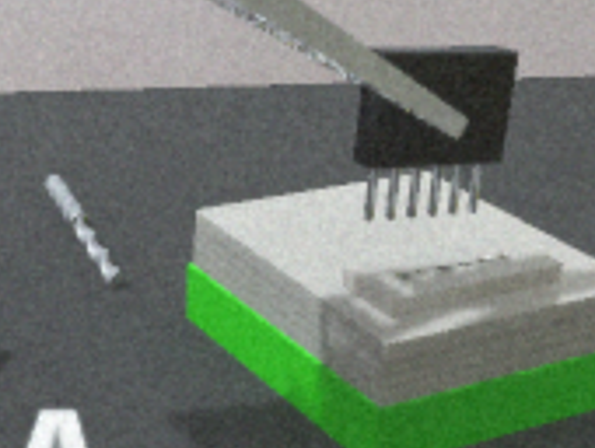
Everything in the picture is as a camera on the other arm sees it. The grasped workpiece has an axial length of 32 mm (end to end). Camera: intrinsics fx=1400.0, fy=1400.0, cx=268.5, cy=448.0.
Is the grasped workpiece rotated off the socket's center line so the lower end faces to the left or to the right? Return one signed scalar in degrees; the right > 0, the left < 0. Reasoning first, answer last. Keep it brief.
Lower end at (421, 215)
30 mm back along its center line: (442, 60)
If it were straight, that would be at (436, 63)
The difference has a component of 5.6 px to the right
At about 5.38 px/mm, that's 5.6 / 5.38 = 1.0 mm
Its upper end leans asin(1.0 / 30) = 2° that way, so its lower end points to the left
=> -2
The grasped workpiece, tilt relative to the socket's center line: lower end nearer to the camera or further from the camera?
Nearer
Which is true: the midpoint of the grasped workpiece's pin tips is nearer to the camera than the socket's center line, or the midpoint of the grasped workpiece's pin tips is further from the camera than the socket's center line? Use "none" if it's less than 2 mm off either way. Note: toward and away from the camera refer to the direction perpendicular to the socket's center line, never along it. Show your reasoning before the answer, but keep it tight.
Lower end at (421, 215), socket at (454, 265)
Gap along the axis ≈ 12.4 mm
Pushed straight in, it lands at (415, 274)
Its miss has a component of 12.4 px nearer to the camera
Scale that way ≈ 1.91 px/mm
Offset = 12.4 / 1.91 = 6.5 mm
=> Nearer
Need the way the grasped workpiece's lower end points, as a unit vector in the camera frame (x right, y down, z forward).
[-0.09, 0.90, 0.42]
